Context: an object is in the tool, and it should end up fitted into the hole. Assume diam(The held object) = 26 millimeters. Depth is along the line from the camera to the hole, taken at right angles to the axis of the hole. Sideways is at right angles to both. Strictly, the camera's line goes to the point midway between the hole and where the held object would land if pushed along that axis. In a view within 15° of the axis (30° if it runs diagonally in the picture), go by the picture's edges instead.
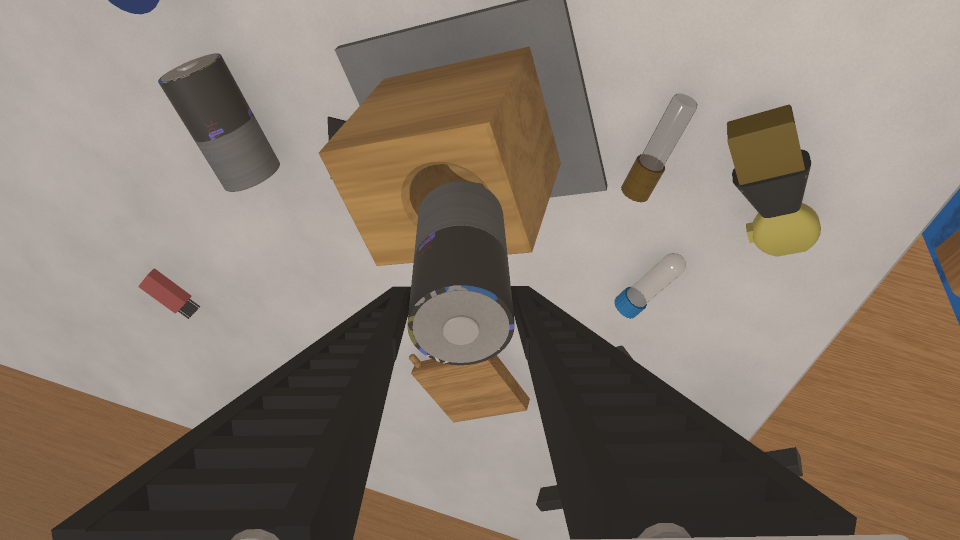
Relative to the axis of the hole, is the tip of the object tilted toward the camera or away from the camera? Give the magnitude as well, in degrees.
10.9° away
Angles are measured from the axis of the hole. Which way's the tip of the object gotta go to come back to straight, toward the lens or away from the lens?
Toward
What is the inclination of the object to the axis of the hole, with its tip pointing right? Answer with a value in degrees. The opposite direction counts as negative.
-13.3
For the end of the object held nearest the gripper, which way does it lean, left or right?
right
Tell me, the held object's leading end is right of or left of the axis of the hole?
right
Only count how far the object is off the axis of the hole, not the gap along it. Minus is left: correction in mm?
-5.2 mm
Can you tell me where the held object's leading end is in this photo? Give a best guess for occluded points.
(460, 218)
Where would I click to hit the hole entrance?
(448, 205)
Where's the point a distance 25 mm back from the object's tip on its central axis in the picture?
(460, 266)
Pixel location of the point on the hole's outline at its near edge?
(463, 173)
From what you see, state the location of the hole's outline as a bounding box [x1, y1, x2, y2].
[407, 167, 490, 239]
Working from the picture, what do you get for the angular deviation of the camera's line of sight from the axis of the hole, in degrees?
39.5
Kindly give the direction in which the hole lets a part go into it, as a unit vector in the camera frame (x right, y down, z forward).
[0.26, -0.64, 0.72]
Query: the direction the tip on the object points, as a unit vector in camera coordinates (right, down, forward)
[-0.03, -0.60, 0.80]
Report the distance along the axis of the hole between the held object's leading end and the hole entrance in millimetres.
5.1 mm
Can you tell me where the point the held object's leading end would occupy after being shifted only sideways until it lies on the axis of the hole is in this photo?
(443, 214)
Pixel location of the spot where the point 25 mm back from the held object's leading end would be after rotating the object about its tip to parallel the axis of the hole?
(435, 270)
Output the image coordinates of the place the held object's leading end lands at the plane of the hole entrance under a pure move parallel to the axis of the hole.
(465, 208)
